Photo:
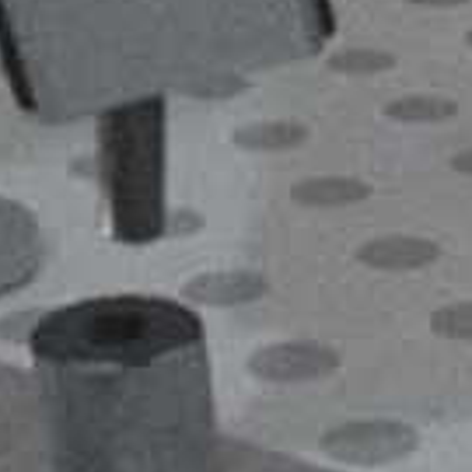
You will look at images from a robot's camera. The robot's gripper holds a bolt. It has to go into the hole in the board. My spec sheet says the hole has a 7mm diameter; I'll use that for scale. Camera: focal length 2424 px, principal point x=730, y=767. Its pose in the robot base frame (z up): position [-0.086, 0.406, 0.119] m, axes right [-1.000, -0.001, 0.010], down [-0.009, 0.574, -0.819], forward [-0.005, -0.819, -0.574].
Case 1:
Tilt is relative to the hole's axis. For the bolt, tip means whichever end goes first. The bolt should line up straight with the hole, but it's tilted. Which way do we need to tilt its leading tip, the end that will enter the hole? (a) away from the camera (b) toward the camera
b
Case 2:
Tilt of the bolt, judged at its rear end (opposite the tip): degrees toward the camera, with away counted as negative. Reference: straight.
13°
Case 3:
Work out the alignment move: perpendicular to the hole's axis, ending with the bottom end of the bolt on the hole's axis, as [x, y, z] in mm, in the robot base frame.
[2.7, -0.2, 0.0]
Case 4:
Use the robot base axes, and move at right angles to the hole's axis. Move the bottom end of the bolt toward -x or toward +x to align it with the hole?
+x
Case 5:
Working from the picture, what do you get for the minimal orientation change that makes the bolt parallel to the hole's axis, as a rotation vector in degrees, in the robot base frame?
[11, 10, 0]
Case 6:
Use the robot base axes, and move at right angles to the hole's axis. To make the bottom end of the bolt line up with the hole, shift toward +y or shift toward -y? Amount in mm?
-y, 0.2 mm
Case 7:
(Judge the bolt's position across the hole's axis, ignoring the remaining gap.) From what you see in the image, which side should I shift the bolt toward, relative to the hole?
The left
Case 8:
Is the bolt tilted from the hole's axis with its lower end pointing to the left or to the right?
Left
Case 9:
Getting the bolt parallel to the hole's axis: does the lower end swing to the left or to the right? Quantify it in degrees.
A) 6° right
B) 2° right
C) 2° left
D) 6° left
A
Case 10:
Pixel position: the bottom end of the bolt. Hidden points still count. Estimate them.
x=131, y=228
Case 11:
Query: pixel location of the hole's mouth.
x=116, y=328
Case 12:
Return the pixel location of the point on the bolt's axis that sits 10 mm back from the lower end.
x=131, y=130
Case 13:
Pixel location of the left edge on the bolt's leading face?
x=97, y=228
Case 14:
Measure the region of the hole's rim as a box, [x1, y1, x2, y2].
[77, 312, 155, 344]
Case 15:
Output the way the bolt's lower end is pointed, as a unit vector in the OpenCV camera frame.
[-0.18, 0.68, 0.71]
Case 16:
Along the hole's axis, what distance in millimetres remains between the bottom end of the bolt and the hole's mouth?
9.7 mm
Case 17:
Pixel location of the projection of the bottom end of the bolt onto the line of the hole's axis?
x=101, y=227
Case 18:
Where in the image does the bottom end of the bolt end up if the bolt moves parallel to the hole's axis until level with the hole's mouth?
x=145, y=329
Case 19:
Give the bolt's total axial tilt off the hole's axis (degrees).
15°
